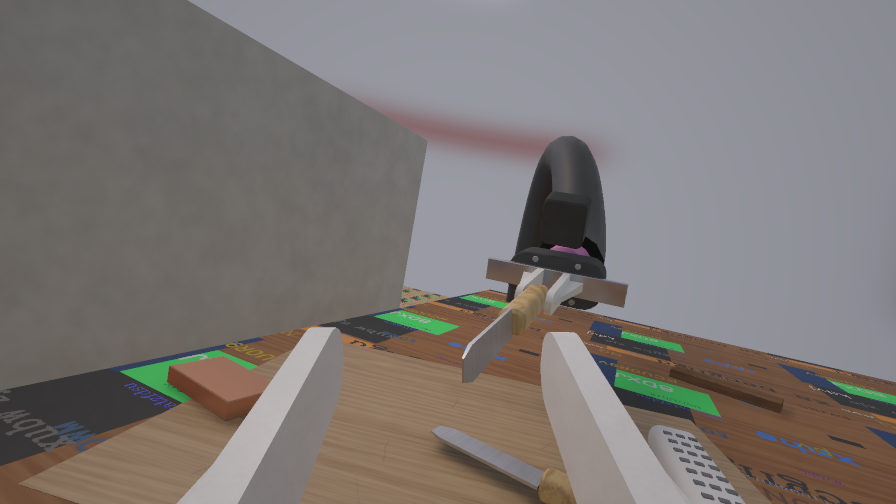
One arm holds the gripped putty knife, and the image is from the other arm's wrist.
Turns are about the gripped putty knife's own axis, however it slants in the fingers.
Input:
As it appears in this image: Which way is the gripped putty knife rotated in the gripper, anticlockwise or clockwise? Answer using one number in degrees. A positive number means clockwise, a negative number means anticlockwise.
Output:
-8

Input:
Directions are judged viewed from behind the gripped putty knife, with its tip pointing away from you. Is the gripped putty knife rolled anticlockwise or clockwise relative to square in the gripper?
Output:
clockwise

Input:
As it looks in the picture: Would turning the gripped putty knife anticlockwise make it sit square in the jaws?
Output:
no

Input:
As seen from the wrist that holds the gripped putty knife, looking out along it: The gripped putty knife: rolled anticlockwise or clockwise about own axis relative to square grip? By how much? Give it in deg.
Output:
clockwise, 8°
